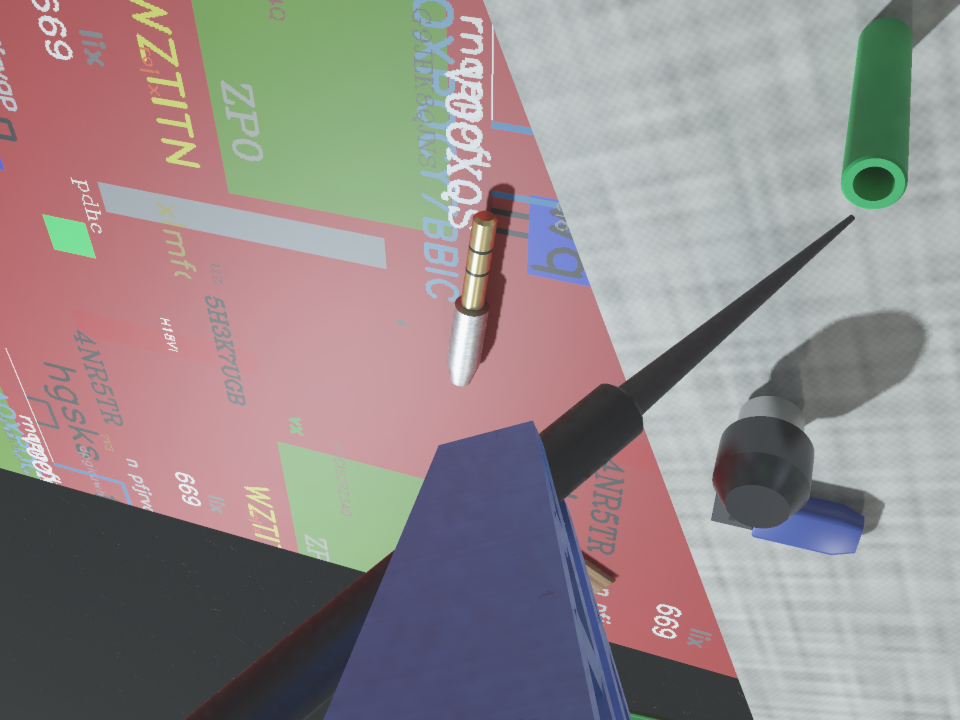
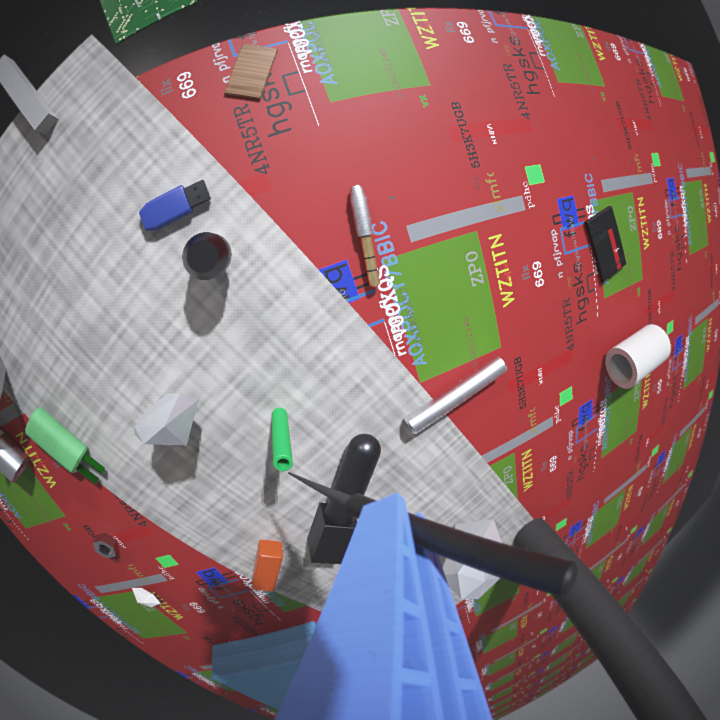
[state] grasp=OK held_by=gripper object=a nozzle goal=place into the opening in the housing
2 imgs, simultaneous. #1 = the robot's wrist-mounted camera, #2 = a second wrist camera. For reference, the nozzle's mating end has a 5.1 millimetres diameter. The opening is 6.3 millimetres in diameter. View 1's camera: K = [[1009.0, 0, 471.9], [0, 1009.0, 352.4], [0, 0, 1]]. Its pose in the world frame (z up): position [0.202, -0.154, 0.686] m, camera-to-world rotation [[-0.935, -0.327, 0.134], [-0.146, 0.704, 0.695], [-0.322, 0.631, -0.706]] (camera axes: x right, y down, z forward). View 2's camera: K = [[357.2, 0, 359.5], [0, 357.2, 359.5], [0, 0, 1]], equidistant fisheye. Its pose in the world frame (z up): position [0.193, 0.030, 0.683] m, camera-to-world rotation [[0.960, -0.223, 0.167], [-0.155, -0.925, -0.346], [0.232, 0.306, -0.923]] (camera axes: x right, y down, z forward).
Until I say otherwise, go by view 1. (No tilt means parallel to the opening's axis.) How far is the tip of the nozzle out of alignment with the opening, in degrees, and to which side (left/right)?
31 degrees, right
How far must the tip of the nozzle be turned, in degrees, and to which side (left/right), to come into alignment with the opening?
31 degrees, left
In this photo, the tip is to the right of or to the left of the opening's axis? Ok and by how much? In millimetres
2.7 mm left
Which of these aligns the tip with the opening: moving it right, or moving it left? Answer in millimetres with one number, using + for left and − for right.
-2.7
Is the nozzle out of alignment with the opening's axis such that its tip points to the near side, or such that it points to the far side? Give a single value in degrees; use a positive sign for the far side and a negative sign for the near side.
-4
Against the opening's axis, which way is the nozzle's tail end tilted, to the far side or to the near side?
far side
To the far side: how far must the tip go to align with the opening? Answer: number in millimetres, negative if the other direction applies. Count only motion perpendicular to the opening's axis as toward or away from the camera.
0.0
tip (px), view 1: [852, 217]
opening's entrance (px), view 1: [873, 183]
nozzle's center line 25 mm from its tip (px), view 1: [749, 302]
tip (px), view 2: [288, 473]
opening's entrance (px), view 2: [283, 463]
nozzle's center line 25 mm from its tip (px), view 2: [316, 486]
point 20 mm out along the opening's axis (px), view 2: [285, 488]
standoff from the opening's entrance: 10.2 mm
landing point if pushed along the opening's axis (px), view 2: [287, 461]
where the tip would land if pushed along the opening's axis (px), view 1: [855, 183]
